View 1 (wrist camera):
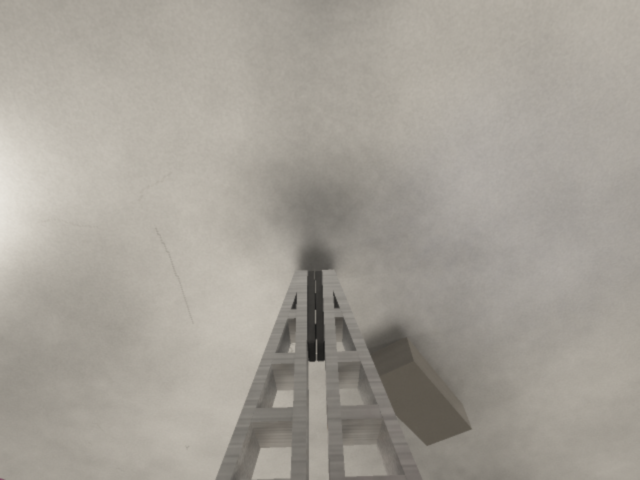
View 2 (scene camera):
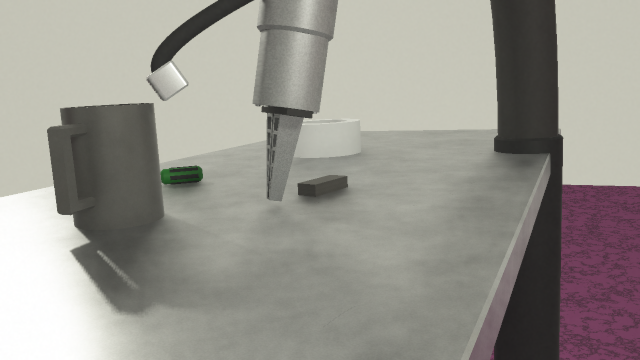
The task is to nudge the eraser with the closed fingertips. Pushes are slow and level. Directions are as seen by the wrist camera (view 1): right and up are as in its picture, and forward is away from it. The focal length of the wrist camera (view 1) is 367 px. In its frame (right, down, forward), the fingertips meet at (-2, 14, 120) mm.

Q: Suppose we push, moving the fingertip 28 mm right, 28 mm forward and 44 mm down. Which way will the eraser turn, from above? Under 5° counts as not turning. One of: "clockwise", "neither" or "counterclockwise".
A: counterclockwise

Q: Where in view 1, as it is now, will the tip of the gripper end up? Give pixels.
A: (385, 381)

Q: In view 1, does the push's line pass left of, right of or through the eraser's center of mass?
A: Left of it
